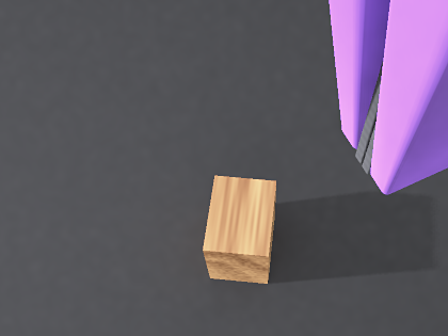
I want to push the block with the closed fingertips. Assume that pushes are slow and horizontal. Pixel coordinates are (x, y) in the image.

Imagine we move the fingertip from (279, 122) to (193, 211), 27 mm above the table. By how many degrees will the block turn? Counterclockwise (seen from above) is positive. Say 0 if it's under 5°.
48
